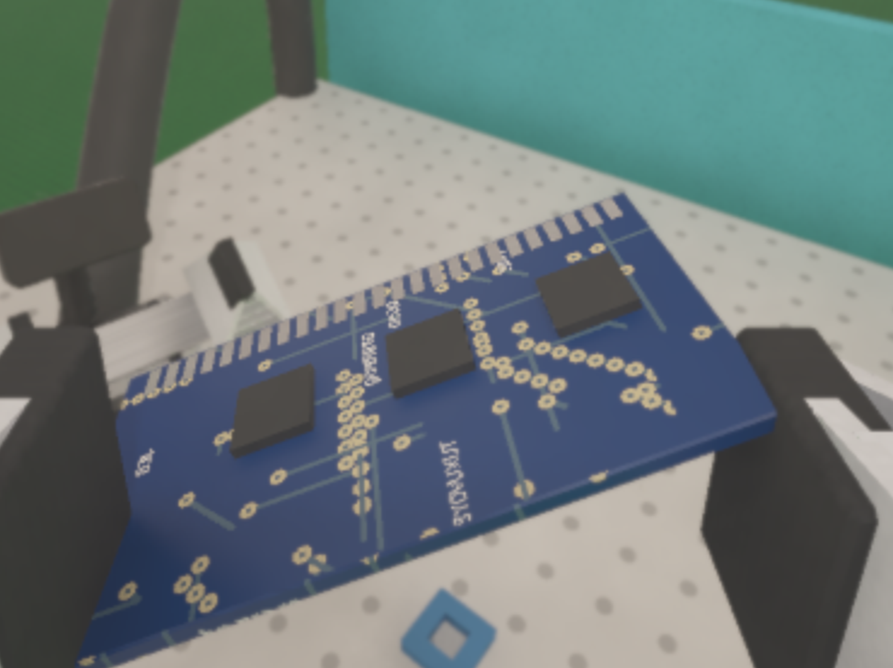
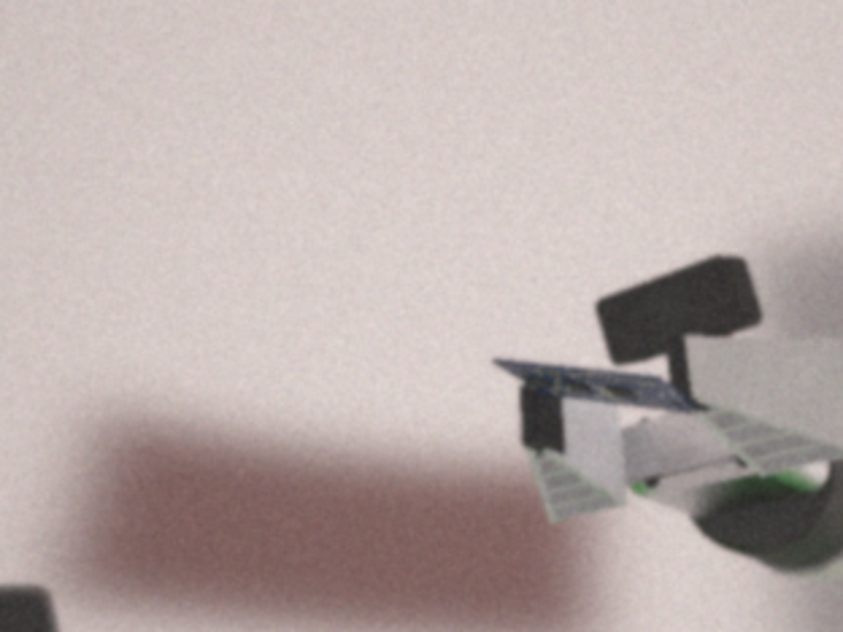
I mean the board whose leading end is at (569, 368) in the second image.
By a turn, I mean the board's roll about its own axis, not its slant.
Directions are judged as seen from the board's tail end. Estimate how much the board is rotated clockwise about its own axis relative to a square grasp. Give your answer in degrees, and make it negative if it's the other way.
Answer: -21
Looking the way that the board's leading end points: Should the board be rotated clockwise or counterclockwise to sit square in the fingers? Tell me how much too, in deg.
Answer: clockwise, 21°
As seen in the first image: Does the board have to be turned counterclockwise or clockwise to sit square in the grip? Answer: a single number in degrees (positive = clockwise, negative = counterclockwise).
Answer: 21
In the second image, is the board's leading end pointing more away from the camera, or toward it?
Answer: toward
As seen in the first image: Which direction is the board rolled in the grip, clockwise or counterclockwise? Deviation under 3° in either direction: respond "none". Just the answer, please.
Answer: counterclockwise
